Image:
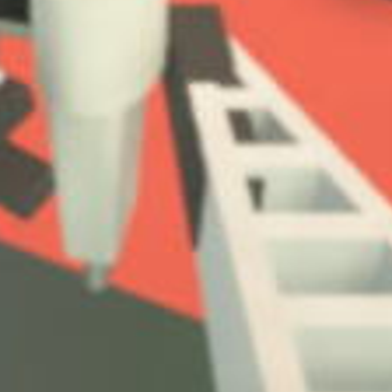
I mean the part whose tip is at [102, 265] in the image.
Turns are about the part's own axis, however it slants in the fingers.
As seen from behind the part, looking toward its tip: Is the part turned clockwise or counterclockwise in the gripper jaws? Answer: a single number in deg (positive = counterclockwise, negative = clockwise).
-18.1
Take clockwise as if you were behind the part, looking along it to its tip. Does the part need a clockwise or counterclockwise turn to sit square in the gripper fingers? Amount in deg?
Counterclockwise, 18.1 deg
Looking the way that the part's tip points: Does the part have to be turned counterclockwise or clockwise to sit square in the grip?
Counterclockwise
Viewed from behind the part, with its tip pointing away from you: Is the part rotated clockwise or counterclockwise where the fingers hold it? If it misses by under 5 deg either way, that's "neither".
Clockwise
